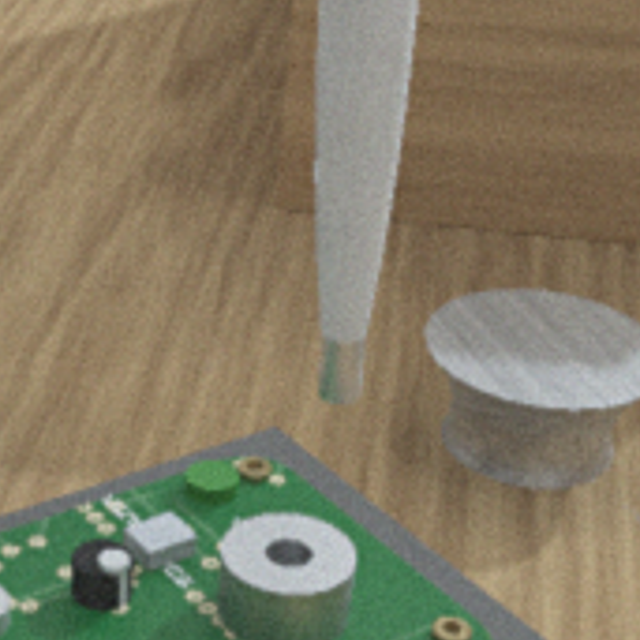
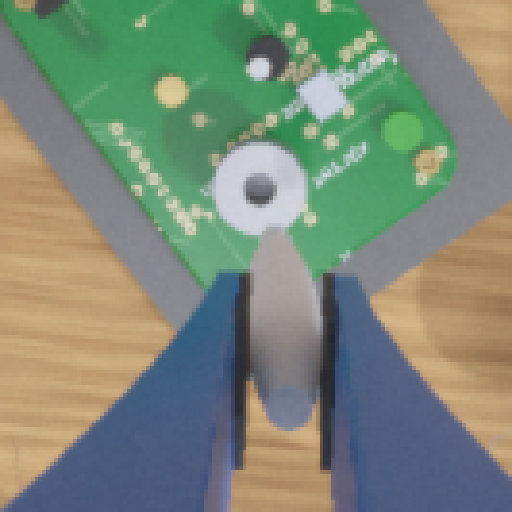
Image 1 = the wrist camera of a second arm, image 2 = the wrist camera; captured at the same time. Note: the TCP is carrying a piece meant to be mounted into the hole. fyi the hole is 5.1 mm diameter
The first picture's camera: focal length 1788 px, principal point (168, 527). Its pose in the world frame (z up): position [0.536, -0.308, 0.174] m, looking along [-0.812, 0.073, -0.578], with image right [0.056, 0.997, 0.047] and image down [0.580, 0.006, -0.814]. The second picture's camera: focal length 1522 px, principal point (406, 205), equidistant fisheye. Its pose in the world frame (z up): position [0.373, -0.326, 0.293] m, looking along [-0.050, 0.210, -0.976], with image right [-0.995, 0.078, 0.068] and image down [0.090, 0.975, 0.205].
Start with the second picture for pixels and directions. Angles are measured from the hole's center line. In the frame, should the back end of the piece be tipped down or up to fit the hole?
down
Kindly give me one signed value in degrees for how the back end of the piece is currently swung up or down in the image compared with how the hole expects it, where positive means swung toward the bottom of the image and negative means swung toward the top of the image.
-2°
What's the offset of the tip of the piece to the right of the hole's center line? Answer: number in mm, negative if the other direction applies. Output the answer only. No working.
2.6
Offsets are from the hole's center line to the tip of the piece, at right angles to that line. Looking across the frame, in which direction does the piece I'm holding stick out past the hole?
To the right.
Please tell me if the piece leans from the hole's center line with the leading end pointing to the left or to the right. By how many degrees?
2° left
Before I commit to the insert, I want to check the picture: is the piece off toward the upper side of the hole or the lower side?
It's off toward the lower side in the picture.
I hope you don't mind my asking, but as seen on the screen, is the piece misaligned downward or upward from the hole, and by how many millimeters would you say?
Downward, 3.6 mm
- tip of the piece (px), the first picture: (339, 394)
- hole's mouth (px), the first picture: (288, 552)
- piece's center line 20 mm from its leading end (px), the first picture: (352, 211)
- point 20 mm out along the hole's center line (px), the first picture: (306, 391)
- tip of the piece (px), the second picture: (275, 239)
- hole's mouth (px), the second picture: (259, 189)
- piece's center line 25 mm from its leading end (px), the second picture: (278, 277)
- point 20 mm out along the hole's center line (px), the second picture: (255, 217)
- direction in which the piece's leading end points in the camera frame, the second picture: [-0.10, -0.17, 0.98]
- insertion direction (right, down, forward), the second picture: [-0.07, -0.21, 0.98]
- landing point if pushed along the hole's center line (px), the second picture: (277, 212)
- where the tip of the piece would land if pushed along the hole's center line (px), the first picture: (321, 539)
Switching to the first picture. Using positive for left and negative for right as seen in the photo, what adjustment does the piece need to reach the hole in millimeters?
+3.3 mm
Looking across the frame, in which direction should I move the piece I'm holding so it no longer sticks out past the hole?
To the left.
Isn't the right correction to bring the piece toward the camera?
Yes
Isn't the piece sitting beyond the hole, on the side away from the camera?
Yes
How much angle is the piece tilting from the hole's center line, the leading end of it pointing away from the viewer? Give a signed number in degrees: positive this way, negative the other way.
-2
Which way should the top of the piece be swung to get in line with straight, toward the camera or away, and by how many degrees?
Toward the camera, 2°
